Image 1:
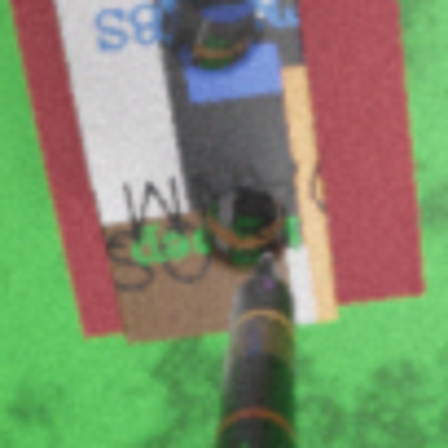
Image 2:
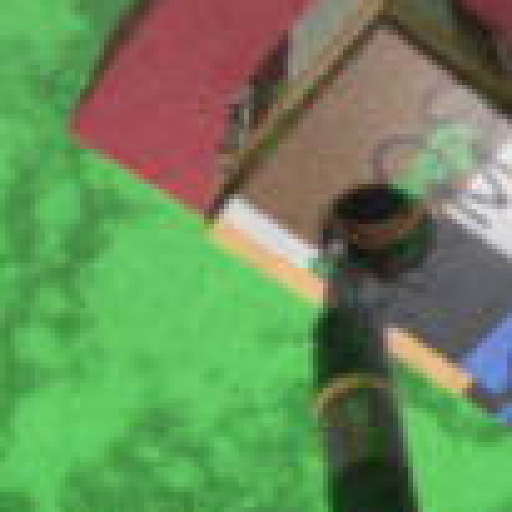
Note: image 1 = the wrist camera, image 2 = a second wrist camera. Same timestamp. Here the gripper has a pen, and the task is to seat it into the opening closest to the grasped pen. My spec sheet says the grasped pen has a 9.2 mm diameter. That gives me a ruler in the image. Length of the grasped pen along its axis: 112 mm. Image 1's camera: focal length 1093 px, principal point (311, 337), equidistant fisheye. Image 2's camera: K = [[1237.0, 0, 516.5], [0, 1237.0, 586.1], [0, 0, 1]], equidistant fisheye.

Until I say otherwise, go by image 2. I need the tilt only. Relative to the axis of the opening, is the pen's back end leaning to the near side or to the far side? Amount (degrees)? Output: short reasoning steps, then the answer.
If it were straight, the pen would be seen about 29° from end-on
It's seen about 31° from end-on
Its back end leans 31 - 29 = 2° to the far side, so its leading end points to the near side
=> 2° to the far side
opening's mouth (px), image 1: (244, 232)
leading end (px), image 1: (267, 254)
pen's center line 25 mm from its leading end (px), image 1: (264, 312)
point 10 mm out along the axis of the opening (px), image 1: (242, 256)
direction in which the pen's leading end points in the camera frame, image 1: [-0.02, -0.40, 0.92]
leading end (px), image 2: (335, 241)
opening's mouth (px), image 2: (375, 234)
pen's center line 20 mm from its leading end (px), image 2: (347, 329)
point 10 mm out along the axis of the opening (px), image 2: (378, 273)
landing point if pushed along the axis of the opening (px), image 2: (335, 237)
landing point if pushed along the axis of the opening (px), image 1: (267, 251)
